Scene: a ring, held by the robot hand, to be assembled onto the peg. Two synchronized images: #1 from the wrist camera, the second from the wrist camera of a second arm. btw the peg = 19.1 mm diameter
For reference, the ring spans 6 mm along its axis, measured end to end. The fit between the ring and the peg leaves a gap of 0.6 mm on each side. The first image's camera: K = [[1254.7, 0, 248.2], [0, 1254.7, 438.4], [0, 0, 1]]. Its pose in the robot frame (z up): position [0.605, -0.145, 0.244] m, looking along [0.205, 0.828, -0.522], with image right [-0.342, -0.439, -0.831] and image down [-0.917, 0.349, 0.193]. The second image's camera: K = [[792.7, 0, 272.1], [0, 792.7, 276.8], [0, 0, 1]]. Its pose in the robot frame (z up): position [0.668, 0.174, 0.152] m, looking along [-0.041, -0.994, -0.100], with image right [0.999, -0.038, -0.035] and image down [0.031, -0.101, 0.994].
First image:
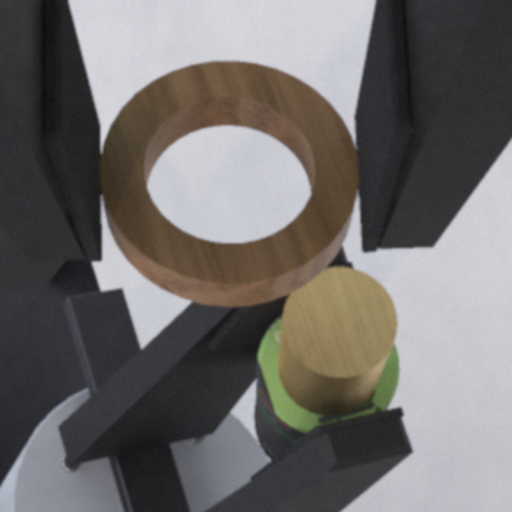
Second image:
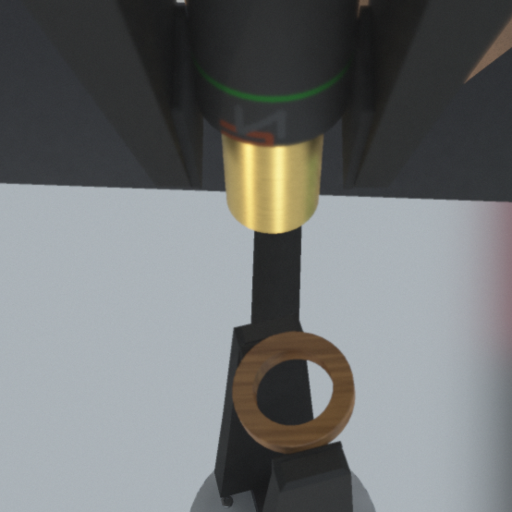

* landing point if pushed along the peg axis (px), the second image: (298, 264)
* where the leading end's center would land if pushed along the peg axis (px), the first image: (232, 323)
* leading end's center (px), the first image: (228, 195)
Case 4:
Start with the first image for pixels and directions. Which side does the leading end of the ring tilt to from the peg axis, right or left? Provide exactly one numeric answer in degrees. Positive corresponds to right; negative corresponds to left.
-1
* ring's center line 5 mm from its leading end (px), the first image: (229, 173)
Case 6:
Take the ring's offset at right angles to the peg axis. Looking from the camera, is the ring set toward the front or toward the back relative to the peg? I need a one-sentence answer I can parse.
It is set toward the front.
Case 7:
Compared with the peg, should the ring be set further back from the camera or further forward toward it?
Further back
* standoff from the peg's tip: 54.0 mm
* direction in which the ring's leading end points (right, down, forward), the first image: [-0.04, 0.35, 0.93]
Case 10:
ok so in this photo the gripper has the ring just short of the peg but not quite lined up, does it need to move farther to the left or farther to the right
farther to the right
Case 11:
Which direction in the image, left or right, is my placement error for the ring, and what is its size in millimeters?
Left, 17.7 mm
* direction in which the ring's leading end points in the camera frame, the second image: [-0.14, -0.48, -0.86]
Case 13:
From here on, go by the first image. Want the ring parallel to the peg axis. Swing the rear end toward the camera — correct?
yes
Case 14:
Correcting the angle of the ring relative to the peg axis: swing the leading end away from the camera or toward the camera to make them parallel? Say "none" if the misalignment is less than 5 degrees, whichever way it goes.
away
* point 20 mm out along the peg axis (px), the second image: (272, 252)
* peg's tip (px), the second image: (272, 196)
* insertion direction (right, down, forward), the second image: [0.00, -0.55, -0.83]
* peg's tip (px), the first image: (340, 321)
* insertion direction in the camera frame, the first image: [0.00, 0.20, 0.98]
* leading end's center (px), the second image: (292, 386)
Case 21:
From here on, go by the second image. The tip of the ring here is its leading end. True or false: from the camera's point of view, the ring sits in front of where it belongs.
True
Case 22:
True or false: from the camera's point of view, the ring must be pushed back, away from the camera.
True
